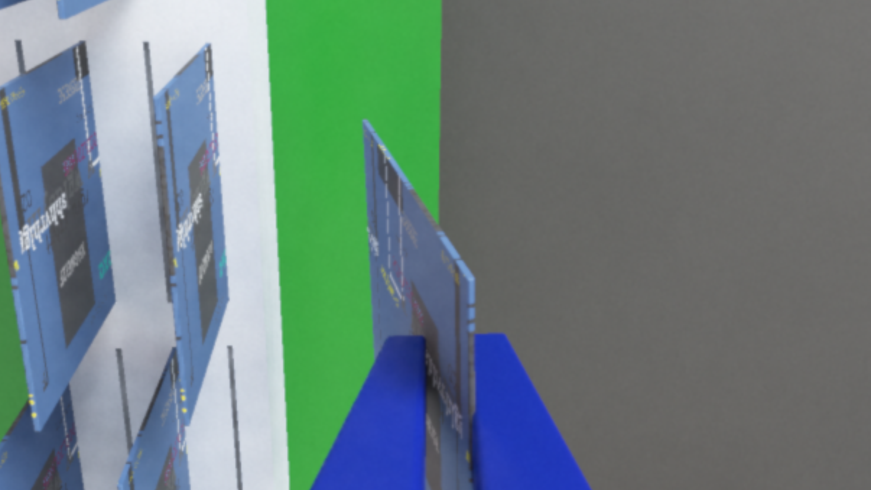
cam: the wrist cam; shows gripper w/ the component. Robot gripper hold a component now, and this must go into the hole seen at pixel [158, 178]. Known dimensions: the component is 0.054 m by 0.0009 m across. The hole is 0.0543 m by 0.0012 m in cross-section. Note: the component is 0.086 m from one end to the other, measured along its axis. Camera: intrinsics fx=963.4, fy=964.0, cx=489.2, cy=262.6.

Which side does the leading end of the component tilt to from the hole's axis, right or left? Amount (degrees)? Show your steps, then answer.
Leading end at [370, 244]
50 mm back along its center line: [417, 348]
If it were straight, that would be at [373, 349]
The difference has a component of 41.7 px right
At about 6.01 px/mm, that's 41.7 / 6.01 = 6.9 mm
Its tail end leans asin(6.9 / 50) = 8° that way, so its leading end points left
Final answer: left, 8°
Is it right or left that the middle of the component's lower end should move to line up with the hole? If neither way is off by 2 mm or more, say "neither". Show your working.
Leading end at [370, 244], hole at [158, 178]
Gap along the axis ≈ 0.4 mm
Pushed straight in, it lands at [370, 244]
Its miss has a component of 221.5 px right
Scale that way ≈ 4.97 px/mm
Offset = 221.5 / 4.97 = 44.6 mm
Final answer: left
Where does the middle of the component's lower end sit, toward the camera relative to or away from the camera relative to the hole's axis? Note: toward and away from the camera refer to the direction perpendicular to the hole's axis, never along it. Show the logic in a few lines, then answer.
Leading end at [370, 244], hole at [158, 178]
Gap along the axis ≈ 0.4 mm
Pushed straight in, it lands at [370, 244]
Its miss has a component of 6.2 px away from the camera
Scale that way ≈ 4.58 px/mm
Offset = 6.2 / 4.58 = 1.4 mm
Final answer: away
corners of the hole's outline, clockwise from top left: [143, 47], [149, 47], [172, 297], [166, 297]
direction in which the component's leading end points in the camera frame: [-0.27, -0.36, 0.89]
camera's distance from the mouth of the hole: 20.6 cm
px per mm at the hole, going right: 5.2
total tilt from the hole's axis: 8°
